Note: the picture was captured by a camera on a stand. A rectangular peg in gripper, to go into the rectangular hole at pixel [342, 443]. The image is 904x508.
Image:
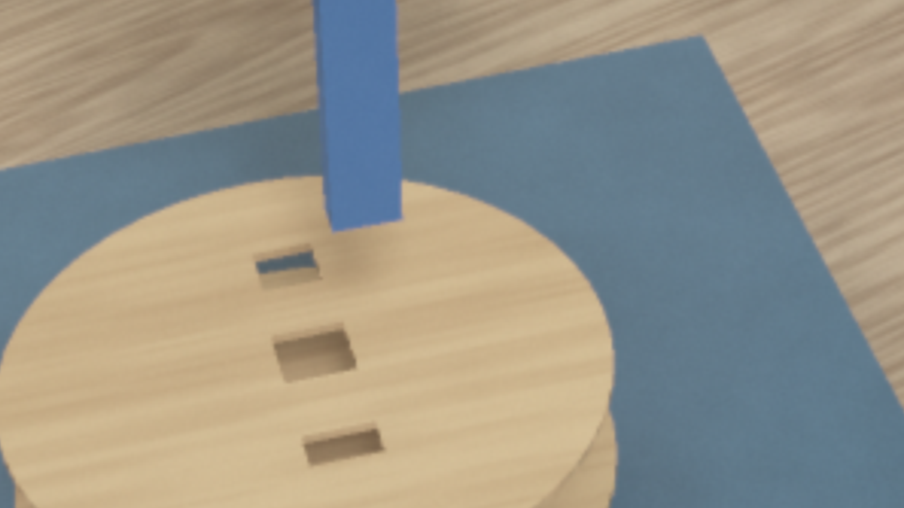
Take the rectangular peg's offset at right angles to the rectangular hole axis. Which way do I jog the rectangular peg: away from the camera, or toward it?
toward

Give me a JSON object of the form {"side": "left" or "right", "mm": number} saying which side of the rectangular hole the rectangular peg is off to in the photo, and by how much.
{"side": "right", "mm": 7.9}

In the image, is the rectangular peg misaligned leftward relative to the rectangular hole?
No

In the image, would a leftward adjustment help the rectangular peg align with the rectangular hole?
Yes

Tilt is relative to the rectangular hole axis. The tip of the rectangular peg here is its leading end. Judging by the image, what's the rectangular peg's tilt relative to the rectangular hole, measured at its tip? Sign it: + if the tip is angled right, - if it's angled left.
-2°

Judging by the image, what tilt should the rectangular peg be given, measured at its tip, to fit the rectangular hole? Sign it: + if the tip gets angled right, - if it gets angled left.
2°

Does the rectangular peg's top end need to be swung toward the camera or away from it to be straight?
The top end needs to be swung away from the camera.
